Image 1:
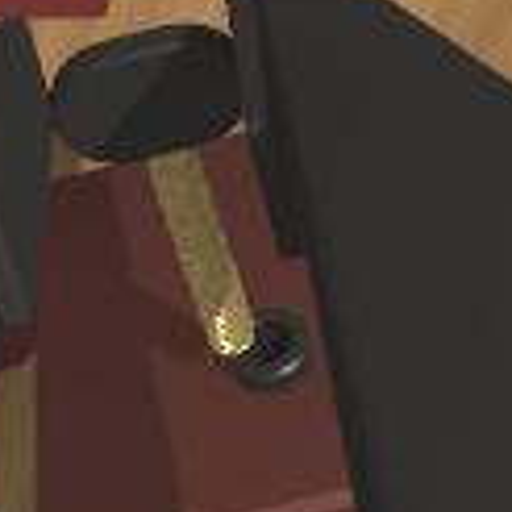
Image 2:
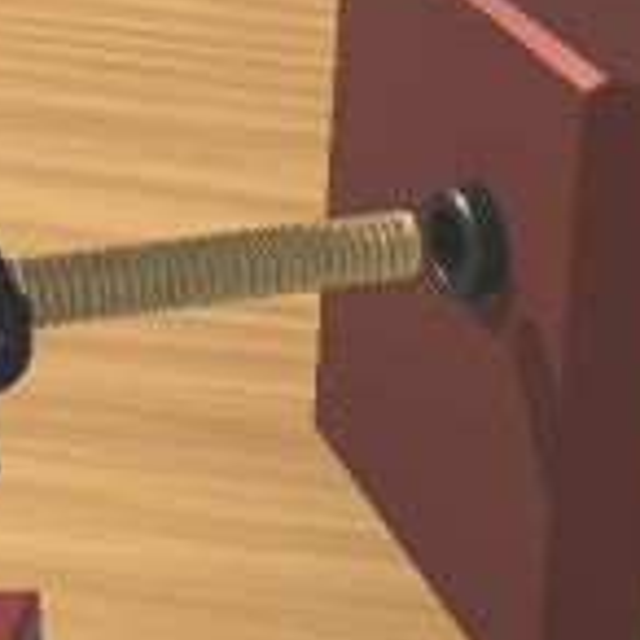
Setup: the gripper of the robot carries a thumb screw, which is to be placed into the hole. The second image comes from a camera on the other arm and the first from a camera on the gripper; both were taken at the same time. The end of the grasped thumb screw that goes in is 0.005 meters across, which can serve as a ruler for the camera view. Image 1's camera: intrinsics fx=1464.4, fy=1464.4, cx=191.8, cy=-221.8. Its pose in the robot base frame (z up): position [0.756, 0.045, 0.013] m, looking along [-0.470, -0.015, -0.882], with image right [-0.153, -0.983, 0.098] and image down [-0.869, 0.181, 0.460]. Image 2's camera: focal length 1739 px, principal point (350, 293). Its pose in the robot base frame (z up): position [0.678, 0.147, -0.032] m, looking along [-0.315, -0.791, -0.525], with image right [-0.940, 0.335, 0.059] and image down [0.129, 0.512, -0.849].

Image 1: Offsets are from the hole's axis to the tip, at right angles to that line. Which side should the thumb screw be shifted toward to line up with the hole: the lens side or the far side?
the far side

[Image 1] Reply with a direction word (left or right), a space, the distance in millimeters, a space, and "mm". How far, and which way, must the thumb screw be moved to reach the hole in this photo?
right 3.3 mm

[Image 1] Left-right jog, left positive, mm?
-3.3 mm

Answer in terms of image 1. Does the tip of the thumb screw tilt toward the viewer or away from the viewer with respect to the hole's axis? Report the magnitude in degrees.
away, 2.8°

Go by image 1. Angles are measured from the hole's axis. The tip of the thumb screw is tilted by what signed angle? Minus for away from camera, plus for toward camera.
-2.8°
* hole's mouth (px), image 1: (267, 340)
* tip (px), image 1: (232, 336)
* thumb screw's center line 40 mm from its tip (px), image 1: (135, 51)
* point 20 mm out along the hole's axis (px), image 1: (224, 206)
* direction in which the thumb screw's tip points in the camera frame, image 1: [0.23, 0.83, 0.51]
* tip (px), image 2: (406, 244)
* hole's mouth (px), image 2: (447, 245)
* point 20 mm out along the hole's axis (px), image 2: (192, 292)
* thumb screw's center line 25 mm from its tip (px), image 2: (63, 289)
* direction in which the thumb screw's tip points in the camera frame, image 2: [0.91, -0.13, 0.40]
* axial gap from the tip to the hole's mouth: 5.0 mm
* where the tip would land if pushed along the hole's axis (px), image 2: (469, 232)
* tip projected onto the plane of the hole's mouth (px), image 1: (243, 368)
